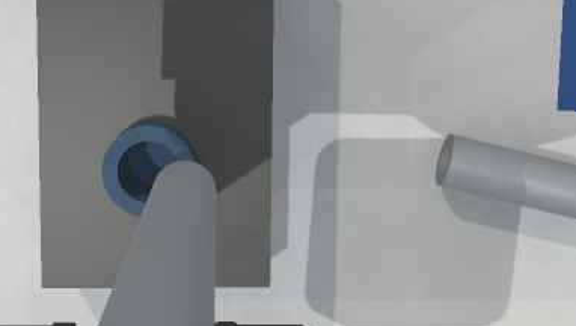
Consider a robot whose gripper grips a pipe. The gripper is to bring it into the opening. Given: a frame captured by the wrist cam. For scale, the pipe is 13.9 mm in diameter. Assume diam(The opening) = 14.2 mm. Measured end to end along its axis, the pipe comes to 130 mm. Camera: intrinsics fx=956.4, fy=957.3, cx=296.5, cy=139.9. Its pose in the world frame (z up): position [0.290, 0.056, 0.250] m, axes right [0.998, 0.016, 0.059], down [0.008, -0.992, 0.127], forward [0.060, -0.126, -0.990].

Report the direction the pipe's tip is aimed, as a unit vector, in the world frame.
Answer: [-0.02, 0.00, -1.00]
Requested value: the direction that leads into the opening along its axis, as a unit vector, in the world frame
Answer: [0.00, 0.00, -1.00]
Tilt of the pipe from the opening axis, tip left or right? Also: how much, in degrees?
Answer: left, 1.3°
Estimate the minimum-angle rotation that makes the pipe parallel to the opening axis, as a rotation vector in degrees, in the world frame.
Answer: [0, -1, 0]
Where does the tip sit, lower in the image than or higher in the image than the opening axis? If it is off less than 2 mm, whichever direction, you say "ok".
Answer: lower
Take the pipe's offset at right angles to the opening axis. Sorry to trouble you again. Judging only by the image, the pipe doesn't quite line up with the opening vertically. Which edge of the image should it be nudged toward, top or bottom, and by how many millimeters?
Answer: Top, 3.4 mm
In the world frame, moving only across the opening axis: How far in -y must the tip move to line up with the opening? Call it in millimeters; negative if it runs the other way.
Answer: -3.2
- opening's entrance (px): (148, 171)
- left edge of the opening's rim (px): (117, 172)
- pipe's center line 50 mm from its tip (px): (174, 244)
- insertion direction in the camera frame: [-0.06, -0.13, 0.99]
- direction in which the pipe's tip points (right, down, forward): [-0.08, -0.13, 0.99]
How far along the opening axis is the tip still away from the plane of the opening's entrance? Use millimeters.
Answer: Can't tell exactly when looking along the axis: probably 0 to 14 mm. A look from the side would help.
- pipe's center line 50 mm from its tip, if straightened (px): (167, 245)
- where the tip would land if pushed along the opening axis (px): (186, 186)
